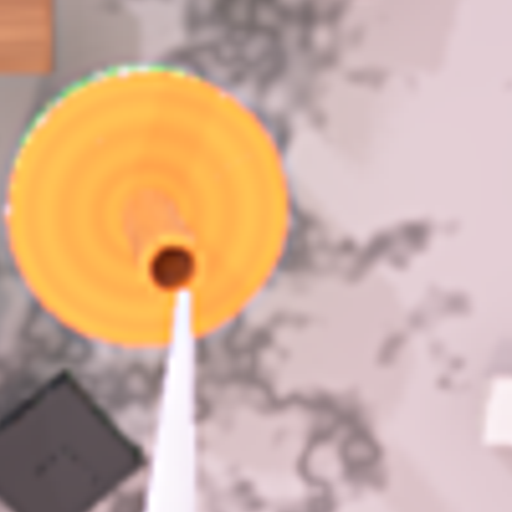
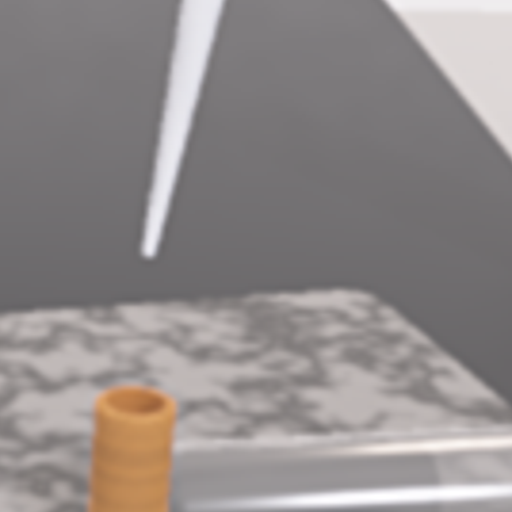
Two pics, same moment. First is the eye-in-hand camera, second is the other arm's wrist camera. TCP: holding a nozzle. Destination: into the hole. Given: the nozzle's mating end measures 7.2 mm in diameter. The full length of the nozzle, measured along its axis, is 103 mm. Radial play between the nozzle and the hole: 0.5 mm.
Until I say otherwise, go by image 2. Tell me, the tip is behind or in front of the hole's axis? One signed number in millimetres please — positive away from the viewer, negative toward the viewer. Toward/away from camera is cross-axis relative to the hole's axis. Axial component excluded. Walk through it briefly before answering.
Image 2: tip at (147, 255), hole at (135, 401)
Image 1: tip at (184, 294), hole at (172, 268)
Let g be the gap along the axis, d the offset away from image 2's camera, and s the offset to the right in image 2
s ≈ 0.2 mm
In image 2 it looks 18.9 mm out along the axis: 0.91 g + 0.42 d = 18.9
In image 1 it looks 4.4 mm out along the axis: 0.22 g + 0.9 d - 0.38 s = 4.4
Solving: g = 20.8 mm, d = -0.1 mm
Final answer: -0.1
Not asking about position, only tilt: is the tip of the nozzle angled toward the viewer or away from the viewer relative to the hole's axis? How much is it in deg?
Toward, 26°
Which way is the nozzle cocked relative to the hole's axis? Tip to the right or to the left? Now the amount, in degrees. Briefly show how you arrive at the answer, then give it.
Tip at (147, 255)
20 mm back along its center line: (180, 102)
If it were straight, that would be at (158, 101)
The difference has a component of 22.2 px to the right
At about 8.03 px/mm, that's 22.2 / 8.03 = 2.8 mm
Its rear end leans asin(2.8 / 20) = 8° that way, so its tip points to the left
Final answer: Left, 8°
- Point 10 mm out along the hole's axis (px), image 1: (178, 281)
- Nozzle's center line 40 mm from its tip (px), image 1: (172, 492)
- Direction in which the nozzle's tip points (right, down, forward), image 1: [0.17, -0.64, 0.75]
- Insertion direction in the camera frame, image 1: [0.06, -0.23, 0.97]
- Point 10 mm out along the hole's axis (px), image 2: (140, 333)
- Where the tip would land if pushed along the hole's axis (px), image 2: (136, 402)
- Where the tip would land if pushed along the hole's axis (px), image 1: (171, 267)
